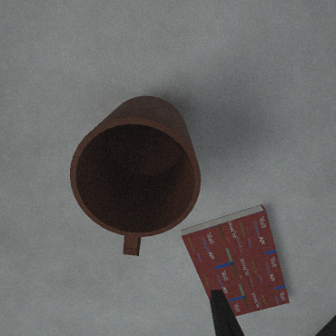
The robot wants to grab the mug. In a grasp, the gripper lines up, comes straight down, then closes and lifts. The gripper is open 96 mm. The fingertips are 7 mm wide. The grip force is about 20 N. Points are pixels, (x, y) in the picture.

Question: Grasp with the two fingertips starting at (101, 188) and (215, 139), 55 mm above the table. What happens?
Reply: It's held firmly, and lifts cleanly.
